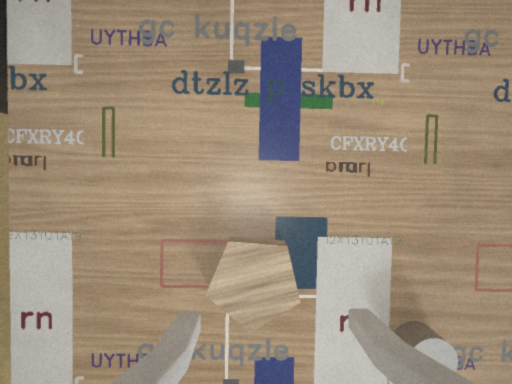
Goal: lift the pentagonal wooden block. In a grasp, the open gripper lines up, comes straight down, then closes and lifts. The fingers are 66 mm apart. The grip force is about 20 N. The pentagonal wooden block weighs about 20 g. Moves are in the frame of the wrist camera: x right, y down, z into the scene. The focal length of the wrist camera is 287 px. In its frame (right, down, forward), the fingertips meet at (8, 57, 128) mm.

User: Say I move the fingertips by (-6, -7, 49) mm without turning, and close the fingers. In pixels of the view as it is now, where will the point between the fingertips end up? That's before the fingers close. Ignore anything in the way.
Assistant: (260, 273)

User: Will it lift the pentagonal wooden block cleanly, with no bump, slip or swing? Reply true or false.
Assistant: true

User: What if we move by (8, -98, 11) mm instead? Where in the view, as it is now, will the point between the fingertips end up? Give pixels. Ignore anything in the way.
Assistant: (289, 109)

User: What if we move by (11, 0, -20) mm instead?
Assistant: (308, 344)

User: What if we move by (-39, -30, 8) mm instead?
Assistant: (190, 249)

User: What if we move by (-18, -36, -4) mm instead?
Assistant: (233, 241)

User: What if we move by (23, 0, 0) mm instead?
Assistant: (325, 320)

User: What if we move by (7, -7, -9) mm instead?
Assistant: (293, 313)

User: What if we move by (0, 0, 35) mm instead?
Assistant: (270, 293)

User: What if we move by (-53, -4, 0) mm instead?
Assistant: (155, 311)
